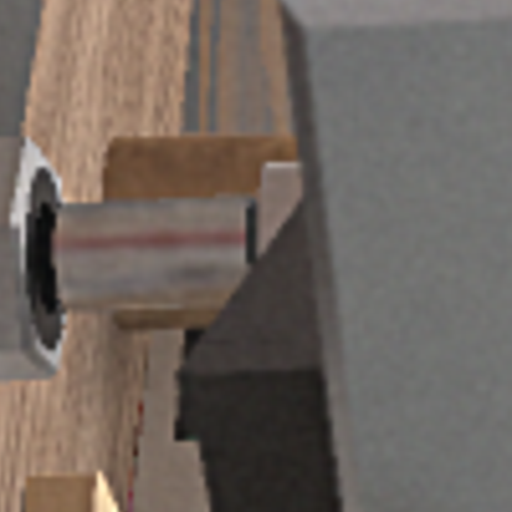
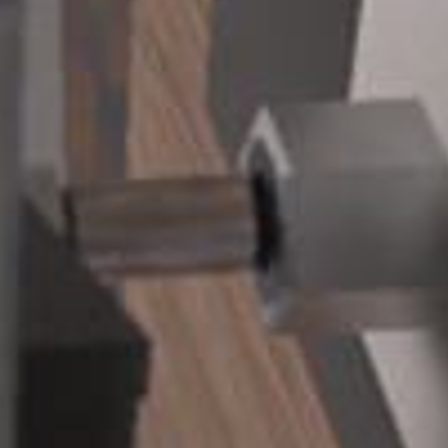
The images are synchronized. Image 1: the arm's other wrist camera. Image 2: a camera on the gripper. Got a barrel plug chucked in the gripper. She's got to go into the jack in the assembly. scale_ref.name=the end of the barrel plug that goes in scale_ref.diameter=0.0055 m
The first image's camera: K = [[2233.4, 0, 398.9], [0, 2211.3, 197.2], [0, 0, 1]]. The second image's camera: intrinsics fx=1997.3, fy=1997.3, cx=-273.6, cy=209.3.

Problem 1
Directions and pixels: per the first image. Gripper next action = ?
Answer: It's lined up and straight, so push it straight in.
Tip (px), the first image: (50, 258)
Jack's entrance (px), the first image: (46, 258)
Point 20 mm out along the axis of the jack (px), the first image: (448, 240)
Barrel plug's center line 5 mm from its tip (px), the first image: (149, 254)
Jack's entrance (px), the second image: (261, 222)
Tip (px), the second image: (258, 222)
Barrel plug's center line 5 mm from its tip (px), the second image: (166, 227)
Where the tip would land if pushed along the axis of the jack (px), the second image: (261, 222)
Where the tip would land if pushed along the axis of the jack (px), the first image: (46, 258)
